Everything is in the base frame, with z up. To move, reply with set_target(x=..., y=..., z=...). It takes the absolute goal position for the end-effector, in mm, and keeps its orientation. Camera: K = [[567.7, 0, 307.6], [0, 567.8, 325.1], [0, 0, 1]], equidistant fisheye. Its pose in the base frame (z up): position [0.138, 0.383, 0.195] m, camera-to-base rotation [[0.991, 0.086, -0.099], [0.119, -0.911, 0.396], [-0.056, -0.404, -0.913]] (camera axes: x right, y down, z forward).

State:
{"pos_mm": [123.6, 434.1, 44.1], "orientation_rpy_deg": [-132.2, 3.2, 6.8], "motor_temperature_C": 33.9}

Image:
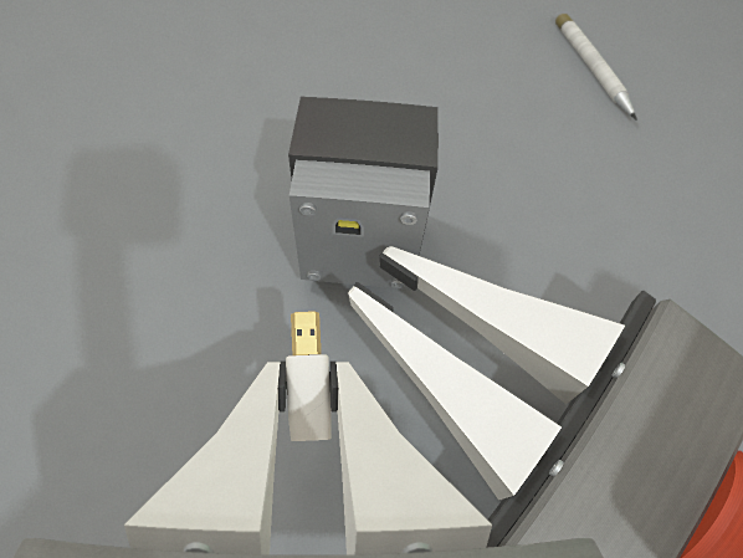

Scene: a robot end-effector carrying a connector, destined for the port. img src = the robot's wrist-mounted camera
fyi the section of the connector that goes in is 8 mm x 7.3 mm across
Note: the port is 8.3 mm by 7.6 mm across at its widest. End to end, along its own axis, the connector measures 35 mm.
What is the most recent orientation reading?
[-132.2, 3.2, 6.8]

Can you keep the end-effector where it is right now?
set_target(x=123.6, y=434.1, z=44.1)
